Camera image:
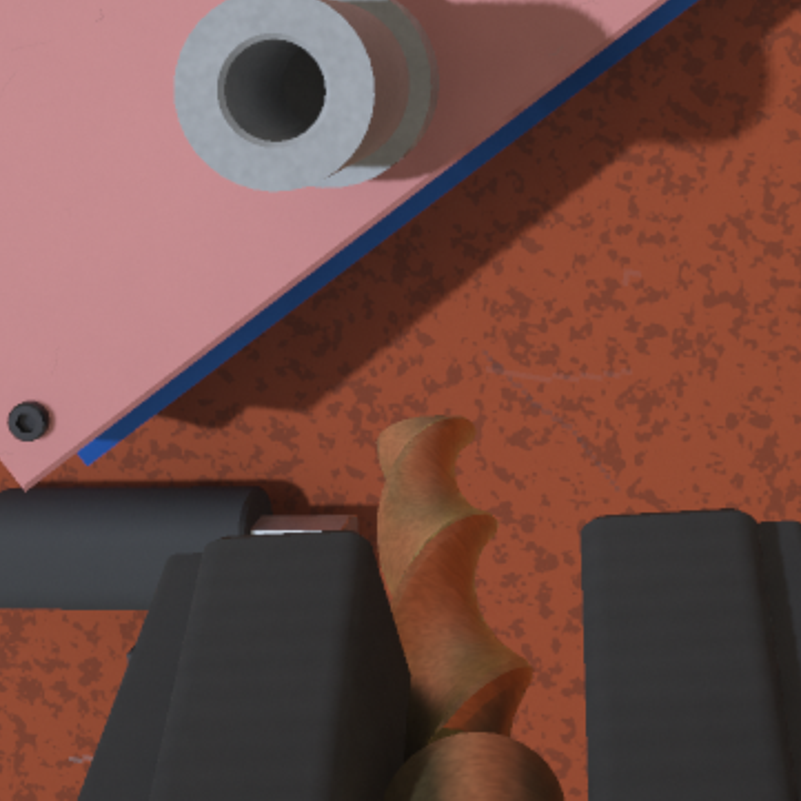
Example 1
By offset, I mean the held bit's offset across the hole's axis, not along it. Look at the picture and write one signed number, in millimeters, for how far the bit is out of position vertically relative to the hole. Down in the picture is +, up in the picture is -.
+26.0 mm

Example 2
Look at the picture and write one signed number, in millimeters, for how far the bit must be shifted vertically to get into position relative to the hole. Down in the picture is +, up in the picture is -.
-26.0 mm

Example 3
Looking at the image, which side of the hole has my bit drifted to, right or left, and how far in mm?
Right, 11.9 mm

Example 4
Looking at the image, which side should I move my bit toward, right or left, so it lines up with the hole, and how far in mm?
Left, 11.9 mm

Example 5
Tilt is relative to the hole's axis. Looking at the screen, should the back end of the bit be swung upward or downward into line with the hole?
upward

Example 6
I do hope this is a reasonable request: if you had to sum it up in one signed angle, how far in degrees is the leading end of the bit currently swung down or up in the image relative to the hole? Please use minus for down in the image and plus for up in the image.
+2°

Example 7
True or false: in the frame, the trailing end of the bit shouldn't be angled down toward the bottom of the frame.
True

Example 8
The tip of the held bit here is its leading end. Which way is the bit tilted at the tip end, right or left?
Left

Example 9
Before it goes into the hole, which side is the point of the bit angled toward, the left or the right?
It's angled toward the left.

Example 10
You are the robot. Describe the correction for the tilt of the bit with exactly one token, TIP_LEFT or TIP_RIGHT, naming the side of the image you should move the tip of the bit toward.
TIP_RIGHT
